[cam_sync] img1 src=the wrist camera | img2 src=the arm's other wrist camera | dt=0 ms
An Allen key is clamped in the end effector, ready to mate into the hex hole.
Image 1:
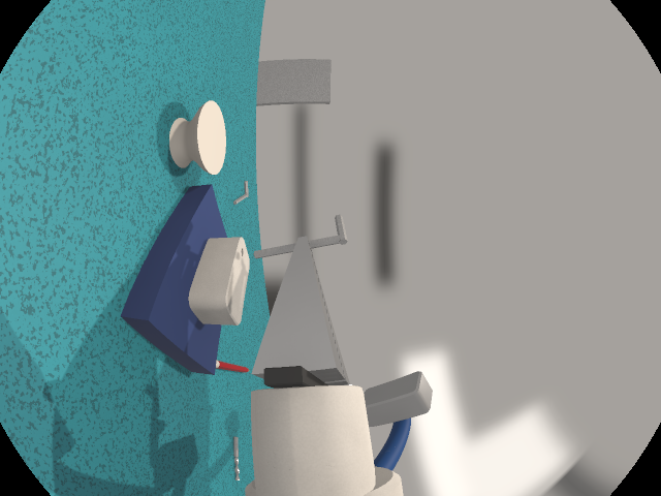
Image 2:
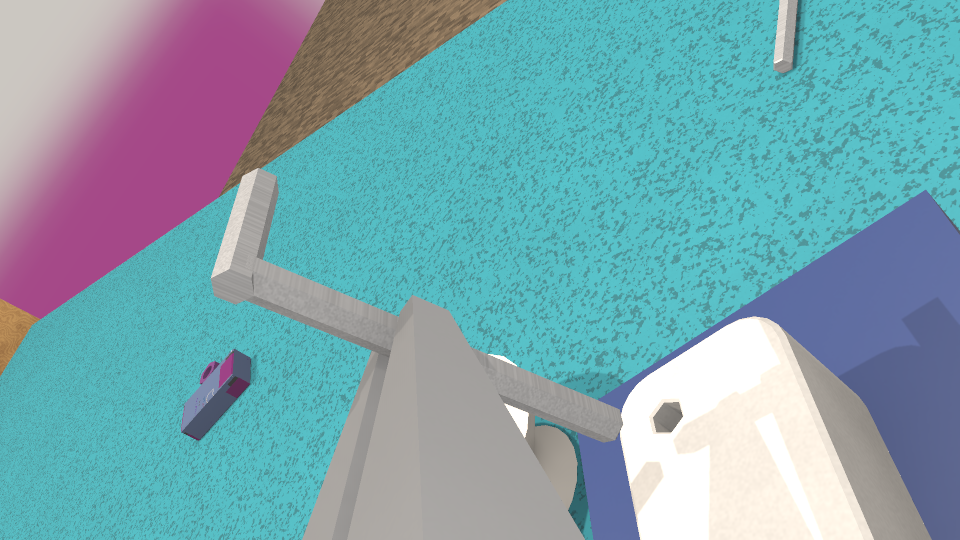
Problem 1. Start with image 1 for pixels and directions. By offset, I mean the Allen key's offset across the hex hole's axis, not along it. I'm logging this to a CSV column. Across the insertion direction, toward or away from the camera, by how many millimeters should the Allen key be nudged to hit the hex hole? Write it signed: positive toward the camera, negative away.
-7
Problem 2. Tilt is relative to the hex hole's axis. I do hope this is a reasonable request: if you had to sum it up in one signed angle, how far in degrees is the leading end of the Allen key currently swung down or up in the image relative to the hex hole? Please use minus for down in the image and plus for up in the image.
-9°
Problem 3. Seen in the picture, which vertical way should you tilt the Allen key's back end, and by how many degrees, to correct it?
Down, 9°
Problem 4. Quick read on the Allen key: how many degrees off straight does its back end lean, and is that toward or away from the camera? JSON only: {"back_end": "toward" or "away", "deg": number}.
{"back_end": "toward", "deg": 9}
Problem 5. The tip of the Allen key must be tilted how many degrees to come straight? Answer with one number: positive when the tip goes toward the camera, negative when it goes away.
+9°
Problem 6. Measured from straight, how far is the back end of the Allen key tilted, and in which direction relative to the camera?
9°, toward the camera
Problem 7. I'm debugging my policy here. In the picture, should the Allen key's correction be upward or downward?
Upward
